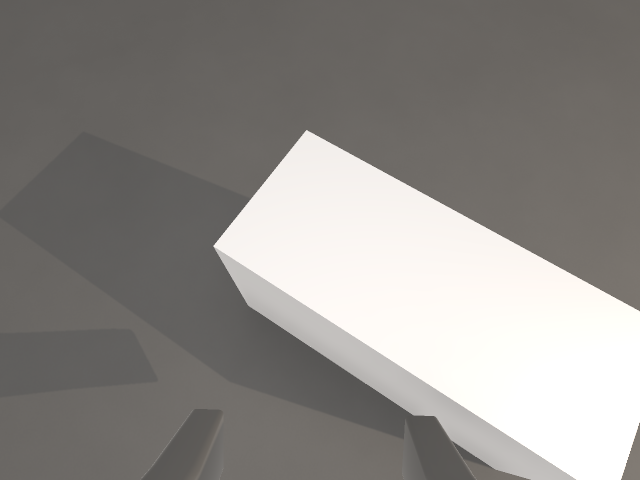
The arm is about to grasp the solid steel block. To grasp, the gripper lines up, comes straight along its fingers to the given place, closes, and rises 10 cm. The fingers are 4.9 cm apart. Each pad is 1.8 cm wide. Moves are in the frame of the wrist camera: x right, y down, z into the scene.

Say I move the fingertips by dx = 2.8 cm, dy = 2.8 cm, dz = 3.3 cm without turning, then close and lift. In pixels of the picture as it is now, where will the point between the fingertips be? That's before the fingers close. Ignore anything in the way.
(394, 477)

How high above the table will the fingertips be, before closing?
2.9 cm

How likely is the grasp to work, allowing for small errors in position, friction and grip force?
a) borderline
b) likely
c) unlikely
c
